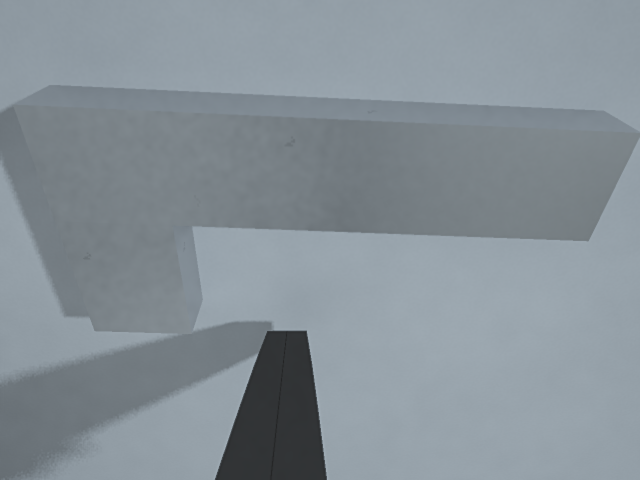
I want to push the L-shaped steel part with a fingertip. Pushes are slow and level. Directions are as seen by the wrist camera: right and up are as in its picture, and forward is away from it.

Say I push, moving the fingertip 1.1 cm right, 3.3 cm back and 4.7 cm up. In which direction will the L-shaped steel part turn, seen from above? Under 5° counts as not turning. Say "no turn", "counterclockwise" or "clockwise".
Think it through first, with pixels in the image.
The push goes from (288, 340) to (330, 141).
In the image, it goes mostly up.
The center of mass is at (281, 191).
The push's line passes right of the center of mass.
Pushing up, right of the center of mass, turns it counterclockwise.
Answer: counterclockwise
